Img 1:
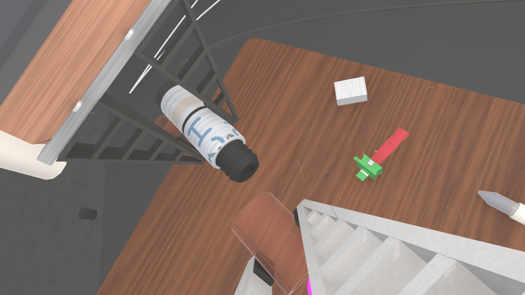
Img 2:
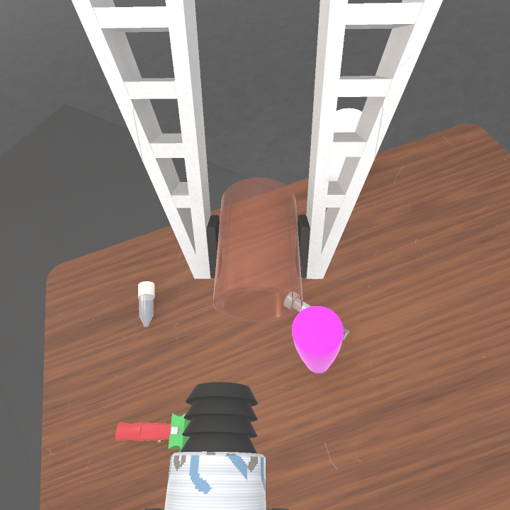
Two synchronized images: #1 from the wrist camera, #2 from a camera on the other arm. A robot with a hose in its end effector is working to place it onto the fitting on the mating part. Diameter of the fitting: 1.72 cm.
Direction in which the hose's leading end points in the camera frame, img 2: [-0.01, 0.84, -0.54]
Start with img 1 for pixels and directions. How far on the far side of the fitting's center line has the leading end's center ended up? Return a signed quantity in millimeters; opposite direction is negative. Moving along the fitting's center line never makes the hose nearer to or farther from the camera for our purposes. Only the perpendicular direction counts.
-7
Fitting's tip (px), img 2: (222, 388)
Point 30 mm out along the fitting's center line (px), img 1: (293, 217)
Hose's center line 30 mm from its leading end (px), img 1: (303, 267)
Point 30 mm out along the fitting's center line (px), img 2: (229, 279)
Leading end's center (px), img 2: (257, 306)
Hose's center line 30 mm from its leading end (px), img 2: (258, 211)
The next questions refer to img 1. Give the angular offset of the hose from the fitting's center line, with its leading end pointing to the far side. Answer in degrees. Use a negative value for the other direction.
0.0
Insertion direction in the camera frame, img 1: [-0.66, -0.62, 0.42]
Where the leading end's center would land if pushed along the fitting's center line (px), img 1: (226, 183)
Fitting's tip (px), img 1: (248, 172)
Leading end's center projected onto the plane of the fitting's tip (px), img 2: (257, 379)
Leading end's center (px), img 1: (251, 211)
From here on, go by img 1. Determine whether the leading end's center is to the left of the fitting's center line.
Yes
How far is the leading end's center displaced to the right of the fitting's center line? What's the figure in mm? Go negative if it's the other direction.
-11
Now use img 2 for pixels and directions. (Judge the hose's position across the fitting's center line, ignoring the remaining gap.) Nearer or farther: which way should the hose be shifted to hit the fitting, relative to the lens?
Farther
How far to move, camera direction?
10 mm away from the camera.
